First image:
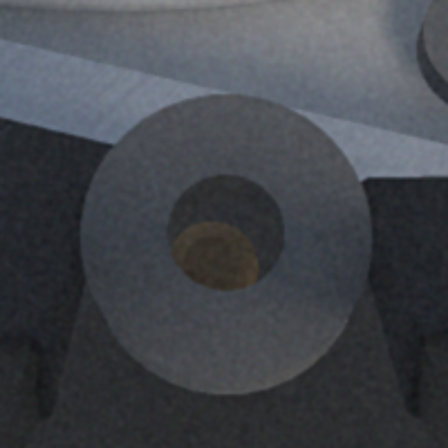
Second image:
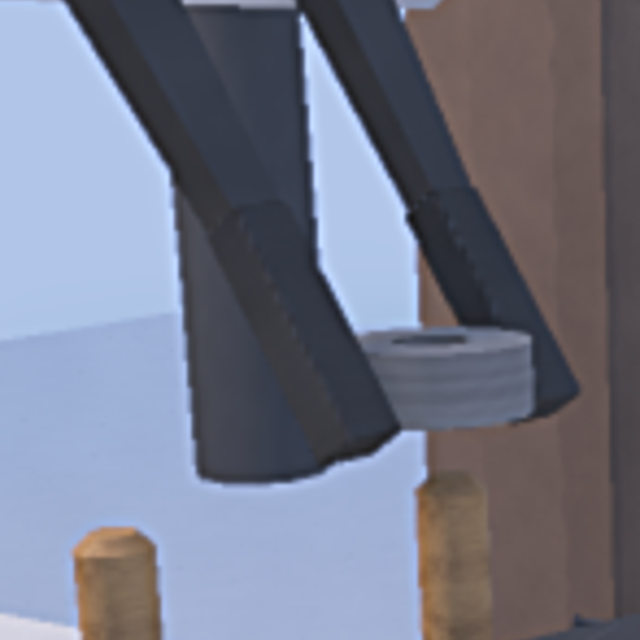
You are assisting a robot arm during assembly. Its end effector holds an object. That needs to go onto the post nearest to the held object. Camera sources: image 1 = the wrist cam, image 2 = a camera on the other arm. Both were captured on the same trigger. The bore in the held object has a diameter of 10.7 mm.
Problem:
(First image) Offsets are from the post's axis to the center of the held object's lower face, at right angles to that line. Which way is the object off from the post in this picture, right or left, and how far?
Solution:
Right, 1.4 mm

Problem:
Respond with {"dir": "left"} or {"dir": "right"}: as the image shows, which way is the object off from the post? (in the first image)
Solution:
{"dir": "right"}

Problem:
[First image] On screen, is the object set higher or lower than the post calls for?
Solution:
lower
